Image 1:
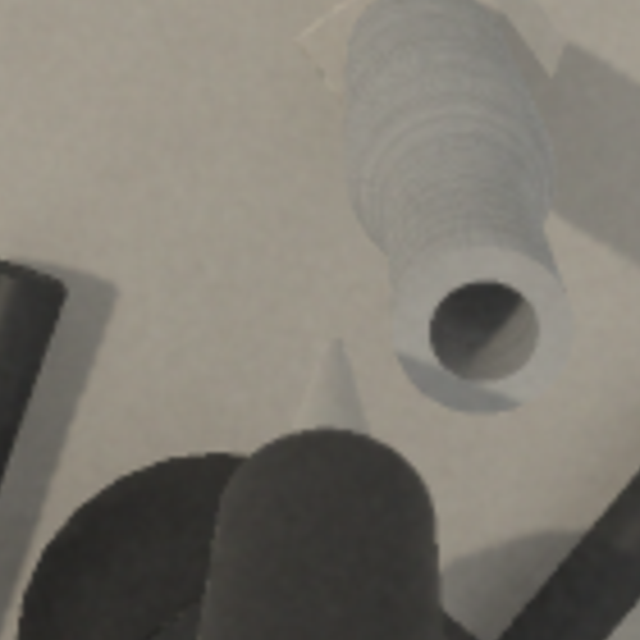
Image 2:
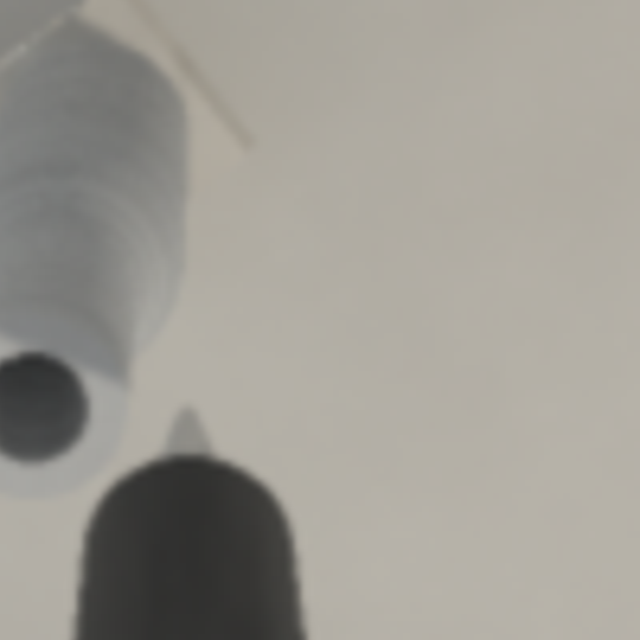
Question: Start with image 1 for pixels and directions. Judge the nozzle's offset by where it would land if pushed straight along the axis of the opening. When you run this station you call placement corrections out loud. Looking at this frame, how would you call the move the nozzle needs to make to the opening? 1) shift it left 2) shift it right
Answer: 2
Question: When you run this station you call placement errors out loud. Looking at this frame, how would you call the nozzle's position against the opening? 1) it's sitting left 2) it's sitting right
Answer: 1
